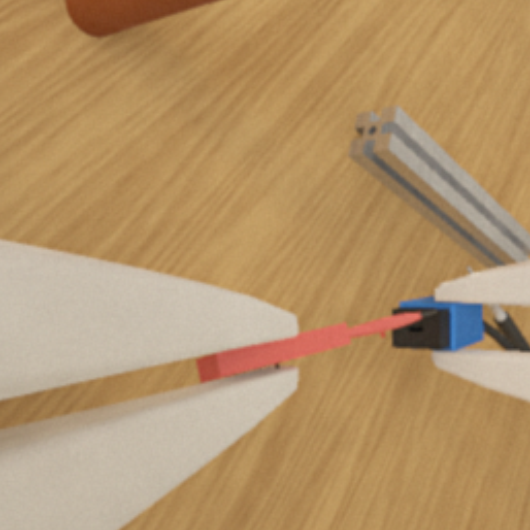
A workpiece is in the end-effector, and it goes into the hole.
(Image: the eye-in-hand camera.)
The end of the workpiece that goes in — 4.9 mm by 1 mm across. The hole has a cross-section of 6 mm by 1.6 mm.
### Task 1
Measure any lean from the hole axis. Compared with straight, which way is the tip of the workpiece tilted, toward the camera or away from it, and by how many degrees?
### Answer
Toward the camera, 15°

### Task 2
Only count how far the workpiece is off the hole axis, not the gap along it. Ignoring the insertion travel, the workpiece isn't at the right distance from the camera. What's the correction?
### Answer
Move it farther from the camera.

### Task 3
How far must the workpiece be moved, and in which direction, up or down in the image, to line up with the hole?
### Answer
3.7 mm down

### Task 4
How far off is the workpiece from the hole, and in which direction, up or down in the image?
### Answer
3.7 mm up
